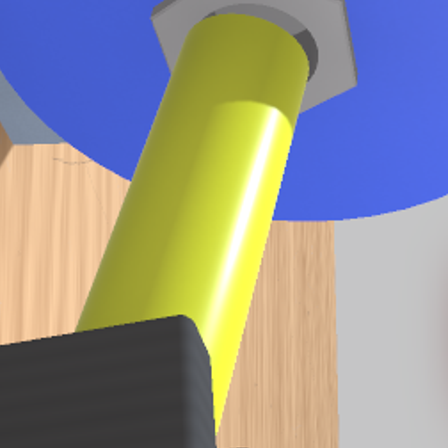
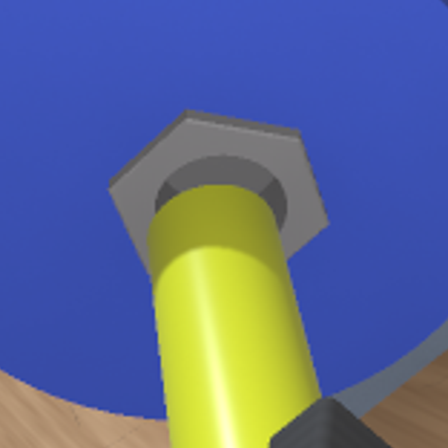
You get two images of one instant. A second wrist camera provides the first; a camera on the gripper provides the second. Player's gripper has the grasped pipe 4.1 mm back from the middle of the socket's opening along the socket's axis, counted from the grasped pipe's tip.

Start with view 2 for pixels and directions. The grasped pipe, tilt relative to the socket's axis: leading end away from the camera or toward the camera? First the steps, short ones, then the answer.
Leading end at (212, 236)
30 mm back along its center line: (240, 381)
If it were straight, that would be at (214, 379)
The difference has a component of 4.8 px away from the camera
At about 5.59 px/mm, that's 4.8 / 5.59 = 0.9 mm
Its tail end leans asin(0.9 / 30) = 2° that way, so its leading end points toward the camera
So: Toward
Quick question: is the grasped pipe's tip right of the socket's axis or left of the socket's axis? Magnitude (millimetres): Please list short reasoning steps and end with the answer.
Leading end at (212, 236), socket at (221, 209)
Gap along the axis ≈ 4.1 mm
Pushed straight in, it lands at (212, 219)
Its miss has a component of 9.7 px left
Scale that way ≈ 6.64 px/mm
Offset = 9.7 / 6.64 = 1.5 mm
So: Left, 1.5 mm
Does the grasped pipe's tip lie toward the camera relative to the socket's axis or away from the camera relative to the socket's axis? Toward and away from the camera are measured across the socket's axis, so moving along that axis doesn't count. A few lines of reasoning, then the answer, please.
View 2: leading end at (212, 236), socket at (221, 209)
View 1: leading end at (245, 60), socket at (253, 53)
Let g be the gap along the axis, d the offset away from view 2's camera, and s the offset to the right in view 2
s ≈ -1.5 mm
In view 2 it looks 3.9 mm out along the axis: 0.6 g + 0.8 d + 0.01 s = 3.9
In view 1 it looks 1.2 mm out along the axis: 0.69 g - 0.32 d + 0.65 s = 1.2
Solving: g = 4.0 mm, d = 1.9 mm
So: Away
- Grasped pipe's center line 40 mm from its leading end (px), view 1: (172, 290)
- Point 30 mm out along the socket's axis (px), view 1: (222, 204)
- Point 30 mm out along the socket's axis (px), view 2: (225, 346)
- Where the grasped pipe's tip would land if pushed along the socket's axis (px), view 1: (248, 42)
